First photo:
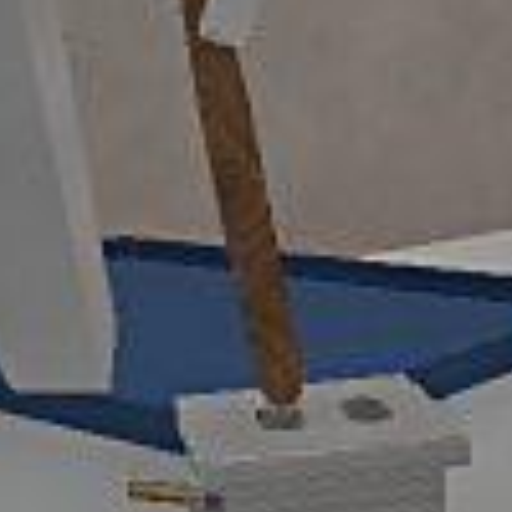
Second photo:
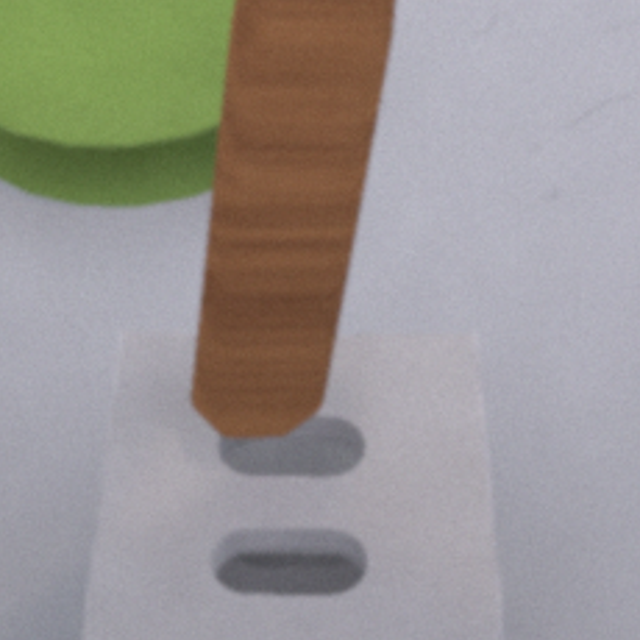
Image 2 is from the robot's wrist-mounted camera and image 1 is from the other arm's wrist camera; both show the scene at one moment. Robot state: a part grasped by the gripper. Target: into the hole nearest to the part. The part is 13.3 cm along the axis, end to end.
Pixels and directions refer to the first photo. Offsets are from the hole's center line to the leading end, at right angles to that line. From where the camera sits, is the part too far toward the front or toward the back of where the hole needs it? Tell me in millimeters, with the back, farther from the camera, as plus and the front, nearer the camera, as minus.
-4 mm
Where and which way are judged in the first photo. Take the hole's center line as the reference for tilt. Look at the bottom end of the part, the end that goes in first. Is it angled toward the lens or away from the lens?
toward
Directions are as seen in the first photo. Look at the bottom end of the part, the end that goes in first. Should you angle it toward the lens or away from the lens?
away
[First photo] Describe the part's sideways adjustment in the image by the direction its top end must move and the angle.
Right, 8°
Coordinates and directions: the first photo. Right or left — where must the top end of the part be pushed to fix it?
It must be pushed to the right.
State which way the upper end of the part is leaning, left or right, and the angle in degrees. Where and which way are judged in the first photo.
Left, 8 degrees
